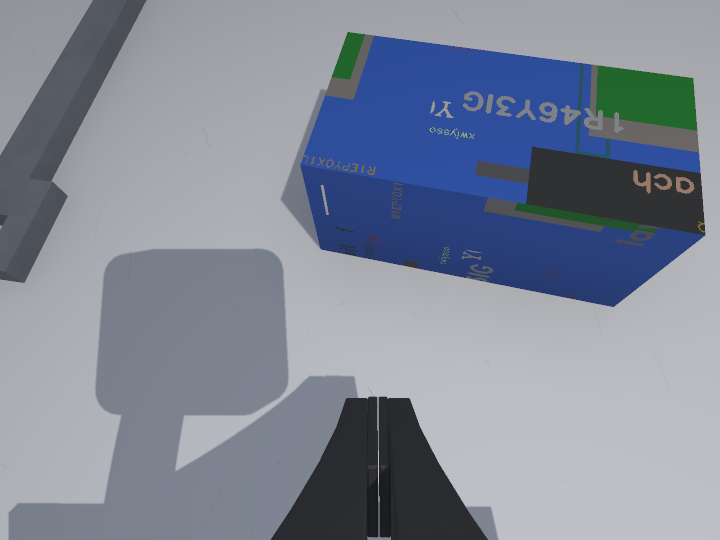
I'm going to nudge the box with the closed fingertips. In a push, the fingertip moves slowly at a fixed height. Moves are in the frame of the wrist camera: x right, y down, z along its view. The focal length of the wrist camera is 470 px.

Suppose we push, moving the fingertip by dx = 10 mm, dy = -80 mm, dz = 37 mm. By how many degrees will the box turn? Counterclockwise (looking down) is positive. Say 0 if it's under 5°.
-17

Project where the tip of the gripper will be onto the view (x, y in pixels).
(403, 143)

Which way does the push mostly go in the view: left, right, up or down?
up

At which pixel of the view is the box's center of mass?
(484, 173)
